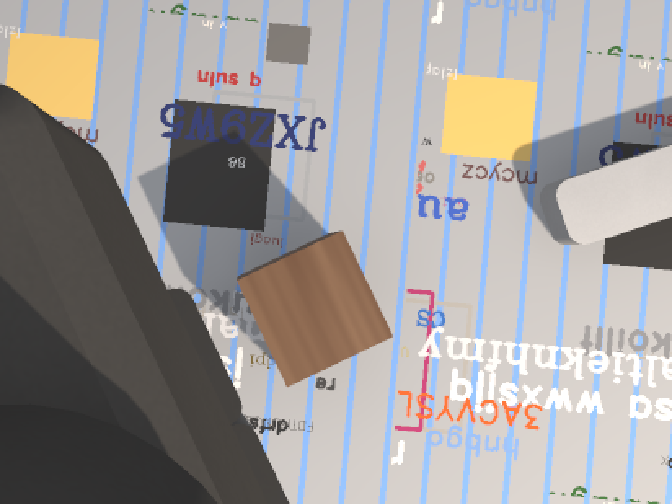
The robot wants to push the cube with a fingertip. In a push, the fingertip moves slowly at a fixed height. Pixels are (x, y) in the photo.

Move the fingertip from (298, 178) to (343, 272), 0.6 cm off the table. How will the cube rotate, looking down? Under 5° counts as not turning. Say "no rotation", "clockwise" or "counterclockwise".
clockwise

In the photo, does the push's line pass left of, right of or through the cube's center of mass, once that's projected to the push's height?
Right of it

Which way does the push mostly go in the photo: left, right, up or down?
down
